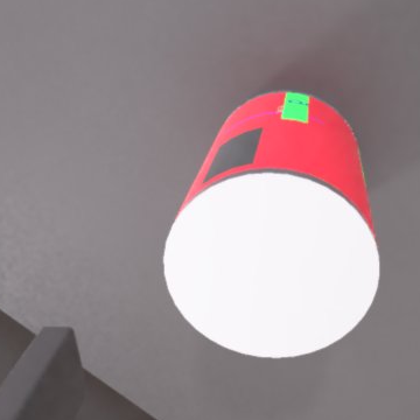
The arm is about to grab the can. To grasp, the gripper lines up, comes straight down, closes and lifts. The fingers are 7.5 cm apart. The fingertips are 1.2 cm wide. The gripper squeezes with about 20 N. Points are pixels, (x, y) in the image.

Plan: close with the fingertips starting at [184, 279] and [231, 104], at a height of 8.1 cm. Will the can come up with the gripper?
No.
